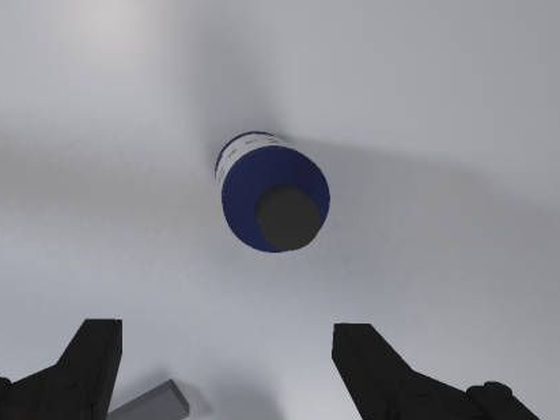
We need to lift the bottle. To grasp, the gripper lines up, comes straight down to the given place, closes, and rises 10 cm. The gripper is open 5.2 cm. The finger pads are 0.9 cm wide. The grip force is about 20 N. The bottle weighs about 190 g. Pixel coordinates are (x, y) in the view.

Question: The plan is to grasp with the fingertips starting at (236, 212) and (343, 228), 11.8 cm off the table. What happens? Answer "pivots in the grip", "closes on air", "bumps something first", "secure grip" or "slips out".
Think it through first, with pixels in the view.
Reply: Way in: clear.
The fingers overlap it by 0.8 cm from their tips.
Width at the pads: 2.7 cm
Once gripped, the pads press on it head-on.
Weight: about 190 g
Center of mass: (266, 187), 0.3 cm horizontally from the middle of where it's gripped
The pads can hold that.
Answer: secure grip
